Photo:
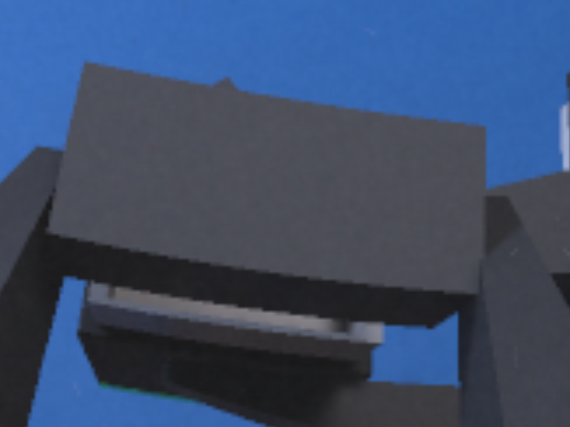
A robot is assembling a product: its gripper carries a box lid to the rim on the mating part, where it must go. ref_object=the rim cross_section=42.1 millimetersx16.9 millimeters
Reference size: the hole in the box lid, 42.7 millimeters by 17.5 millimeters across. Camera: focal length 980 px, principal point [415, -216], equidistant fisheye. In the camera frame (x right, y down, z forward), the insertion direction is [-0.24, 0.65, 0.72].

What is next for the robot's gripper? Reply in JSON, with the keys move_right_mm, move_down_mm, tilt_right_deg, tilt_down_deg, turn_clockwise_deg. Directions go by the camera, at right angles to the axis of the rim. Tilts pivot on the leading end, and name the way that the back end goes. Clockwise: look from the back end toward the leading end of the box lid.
{"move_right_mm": 0.1, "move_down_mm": -0.2, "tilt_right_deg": 0, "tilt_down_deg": 0, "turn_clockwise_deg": 0}
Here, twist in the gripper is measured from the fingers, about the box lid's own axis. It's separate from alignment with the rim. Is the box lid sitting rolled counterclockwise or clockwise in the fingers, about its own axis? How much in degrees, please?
0°
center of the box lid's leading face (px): [257, 233]
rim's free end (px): [242, 271]
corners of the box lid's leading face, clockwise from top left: [92, 129], [437, 183], [432, 329], [63, 276]
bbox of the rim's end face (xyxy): [87, 192, 388, 343]
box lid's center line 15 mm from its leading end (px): [271, 198]
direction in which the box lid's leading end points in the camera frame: [-0.24, 0.65, 0.72]
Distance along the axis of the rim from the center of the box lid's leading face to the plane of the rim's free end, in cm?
Hard to tell from nearly end-on: about 1.4 to 2.9 cm. A look from the side would help.
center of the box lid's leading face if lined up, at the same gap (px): [258, 231]
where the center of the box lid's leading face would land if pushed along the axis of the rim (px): [241, 272]
